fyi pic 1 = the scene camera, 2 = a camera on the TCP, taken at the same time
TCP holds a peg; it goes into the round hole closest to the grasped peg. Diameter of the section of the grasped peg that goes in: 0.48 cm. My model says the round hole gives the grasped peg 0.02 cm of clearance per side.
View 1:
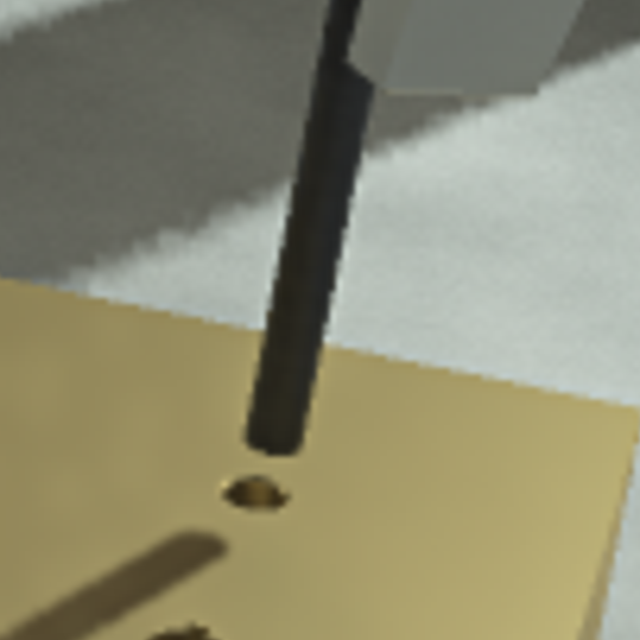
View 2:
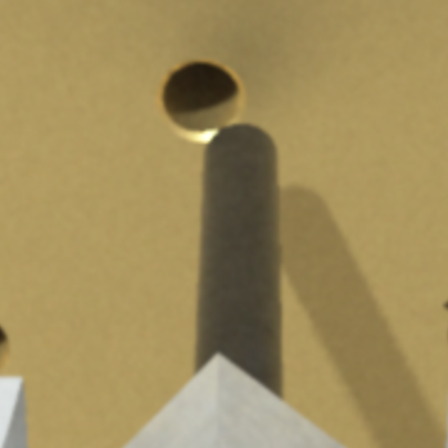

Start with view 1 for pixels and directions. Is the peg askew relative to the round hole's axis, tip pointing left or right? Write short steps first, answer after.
Tip at (272, 441)
30 mm back along its center line: (340, 104)
If it were straight, that would be at (327, 105)
The difference has a component of 12.7 px right
At about 13.01 px/mm, that's 12.7 / 13.01 = 1.0 mm
Its rear end leans asin(1.0 / 30) = 2° that way, so its tip points left
Final answer: left
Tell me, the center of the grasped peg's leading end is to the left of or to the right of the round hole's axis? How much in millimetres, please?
0.8 mm right
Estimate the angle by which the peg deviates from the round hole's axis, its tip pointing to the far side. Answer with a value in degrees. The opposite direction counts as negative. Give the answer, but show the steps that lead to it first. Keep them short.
Tip at (272, 441)
30 mm back along its center line: (340, 104)
If it were straight, that would be at (327, 105)
The difference has a component of 2.6 px to the far side
At about 5.38 px/mm, that's 2.6 / 5.38 = 0.5 mm
Its rear end leans asin(0.5 / 30) = 1° that way, so its tip points to the near side
Final answer: -1
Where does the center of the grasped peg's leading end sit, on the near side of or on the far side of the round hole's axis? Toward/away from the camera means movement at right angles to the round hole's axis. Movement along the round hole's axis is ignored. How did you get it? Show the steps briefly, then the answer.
View 1: tip at (272, 441), round hole at (254, 492)
View 2: tip at (240, 158), round hole at (201, 100)
Let g be the gap along the axis, d the offset away from view 1's camera, and s the offset to the right in view 1
s ≈ 0.8 mm
In view 1 it looks 4.3 mm out along the axis: 0.88 g + 0.48 d = 4.3
In view 2 it looks 2.7 mm across the axis (right is positive): -0.86 d + 0.51 s = 2.7
Solving: g = 6.3 mm, d = -2.7 mm
Final answer: near side
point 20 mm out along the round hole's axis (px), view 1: (289, 275)
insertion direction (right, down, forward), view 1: [-0.06, 0.85, 0.52]
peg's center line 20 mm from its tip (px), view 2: (238, 314)
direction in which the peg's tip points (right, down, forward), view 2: [0.01, -0.57, 0.82]
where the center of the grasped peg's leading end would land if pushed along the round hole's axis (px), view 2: (241, 112)
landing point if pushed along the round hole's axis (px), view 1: (261, 510)
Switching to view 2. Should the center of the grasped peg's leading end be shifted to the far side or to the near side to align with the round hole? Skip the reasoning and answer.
near side
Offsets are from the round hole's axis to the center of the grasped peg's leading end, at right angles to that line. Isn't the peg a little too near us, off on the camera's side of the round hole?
No
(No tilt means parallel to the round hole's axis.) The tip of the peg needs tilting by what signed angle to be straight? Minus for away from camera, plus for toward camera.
+2°
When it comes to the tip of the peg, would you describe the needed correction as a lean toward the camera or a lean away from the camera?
Toward
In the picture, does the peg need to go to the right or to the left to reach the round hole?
It needs to go to the left.
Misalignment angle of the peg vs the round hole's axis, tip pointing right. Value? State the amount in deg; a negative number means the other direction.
0
